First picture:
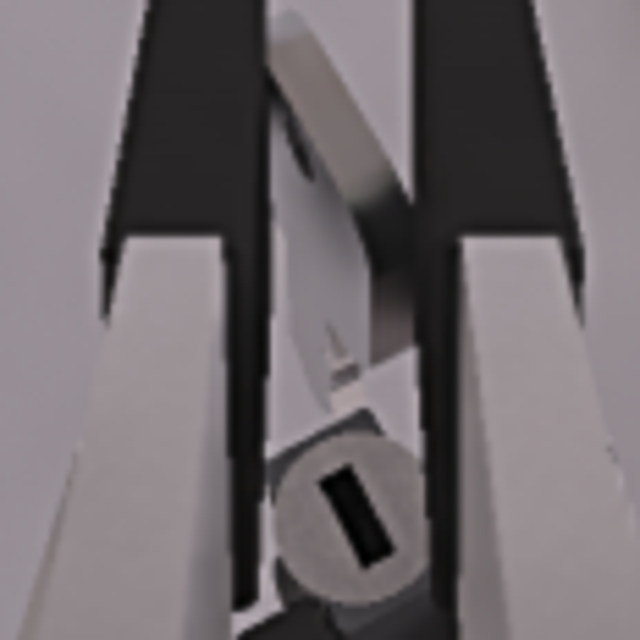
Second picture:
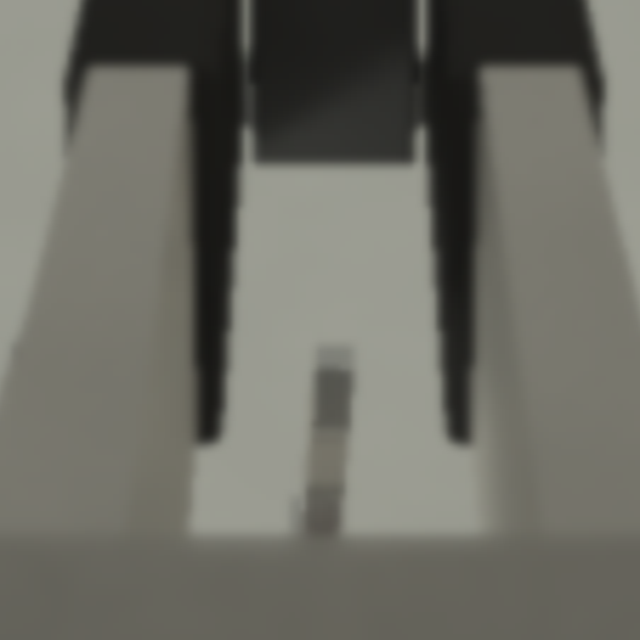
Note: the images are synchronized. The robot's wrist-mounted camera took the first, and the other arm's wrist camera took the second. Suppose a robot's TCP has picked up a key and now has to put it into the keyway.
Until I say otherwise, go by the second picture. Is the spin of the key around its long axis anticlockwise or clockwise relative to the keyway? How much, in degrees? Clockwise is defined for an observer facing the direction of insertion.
0°
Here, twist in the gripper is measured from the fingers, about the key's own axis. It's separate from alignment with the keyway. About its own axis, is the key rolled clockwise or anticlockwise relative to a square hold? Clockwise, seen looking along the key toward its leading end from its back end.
Anticlockwise
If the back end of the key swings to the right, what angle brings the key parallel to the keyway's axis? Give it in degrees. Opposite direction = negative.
+4
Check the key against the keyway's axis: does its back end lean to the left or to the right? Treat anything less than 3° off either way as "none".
Left
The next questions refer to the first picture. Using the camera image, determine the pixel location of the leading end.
(329, 387)
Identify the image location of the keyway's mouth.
(356, 516)
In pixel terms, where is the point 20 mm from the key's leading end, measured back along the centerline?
(327, 250)
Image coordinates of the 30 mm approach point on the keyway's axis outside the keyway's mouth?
(321, 339)
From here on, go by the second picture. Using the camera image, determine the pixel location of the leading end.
(334, 357)
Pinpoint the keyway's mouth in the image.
(334, 90)
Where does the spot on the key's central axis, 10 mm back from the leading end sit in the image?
(324, 473)
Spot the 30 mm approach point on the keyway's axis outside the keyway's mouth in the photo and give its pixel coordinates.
(334, 446)
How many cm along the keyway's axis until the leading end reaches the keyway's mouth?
2.2 cm
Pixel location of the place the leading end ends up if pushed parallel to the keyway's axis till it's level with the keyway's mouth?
(334, 88)
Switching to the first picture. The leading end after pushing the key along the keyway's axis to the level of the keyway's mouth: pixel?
(355, 514)
